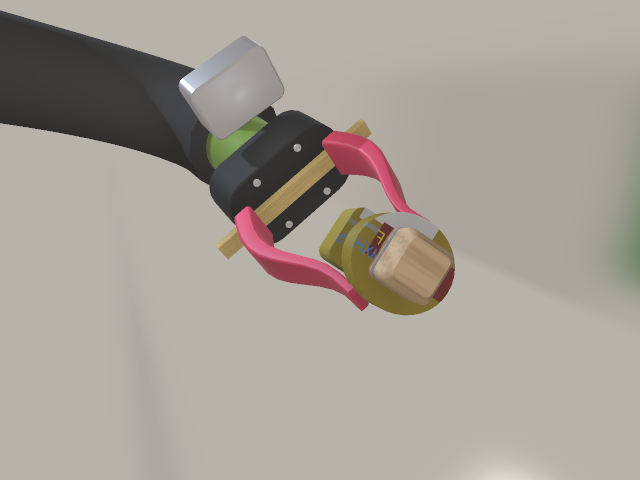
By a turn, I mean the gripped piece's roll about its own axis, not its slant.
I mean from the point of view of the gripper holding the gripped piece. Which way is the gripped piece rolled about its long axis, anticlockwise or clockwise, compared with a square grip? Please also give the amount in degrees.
16° clockwise
